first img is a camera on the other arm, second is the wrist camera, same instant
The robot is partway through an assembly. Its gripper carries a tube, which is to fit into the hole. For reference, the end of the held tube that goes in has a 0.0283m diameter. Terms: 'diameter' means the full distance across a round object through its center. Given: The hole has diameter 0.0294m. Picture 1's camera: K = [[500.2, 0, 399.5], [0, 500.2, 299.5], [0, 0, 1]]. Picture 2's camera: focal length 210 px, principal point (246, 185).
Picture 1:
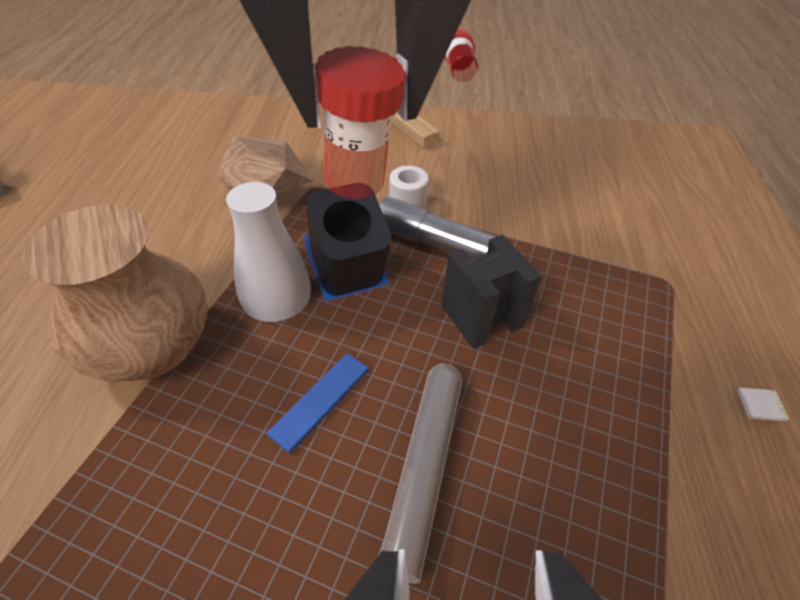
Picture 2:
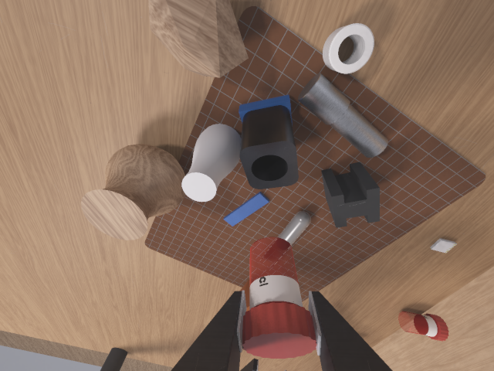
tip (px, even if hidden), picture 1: (354, 180)
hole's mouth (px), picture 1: (347, 220)
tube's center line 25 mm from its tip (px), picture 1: (357, 134)
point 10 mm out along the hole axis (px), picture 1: (348, 211)
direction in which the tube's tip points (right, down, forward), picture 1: [-0.12, 0.61, 0.78]
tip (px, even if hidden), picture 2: (270, 249)
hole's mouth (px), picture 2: (269, 168)
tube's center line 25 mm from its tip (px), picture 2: (273, 285)
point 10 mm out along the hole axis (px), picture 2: (269, 178)
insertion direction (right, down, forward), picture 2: [0.04, -0.76, 0.65]
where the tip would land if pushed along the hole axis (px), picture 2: (268, 182)
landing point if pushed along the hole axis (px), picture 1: (349, 245)
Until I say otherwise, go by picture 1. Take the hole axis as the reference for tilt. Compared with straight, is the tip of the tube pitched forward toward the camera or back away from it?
The tip is pitched forward toward the camera.
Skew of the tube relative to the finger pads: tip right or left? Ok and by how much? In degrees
3° left
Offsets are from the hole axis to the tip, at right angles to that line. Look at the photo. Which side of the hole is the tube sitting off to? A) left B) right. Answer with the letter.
B
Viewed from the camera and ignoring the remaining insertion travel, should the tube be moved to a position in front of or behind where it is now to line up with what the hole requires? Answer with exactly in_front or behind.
behind
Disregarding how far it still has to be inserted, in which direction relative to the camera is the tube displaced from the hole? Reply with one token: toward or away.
toward
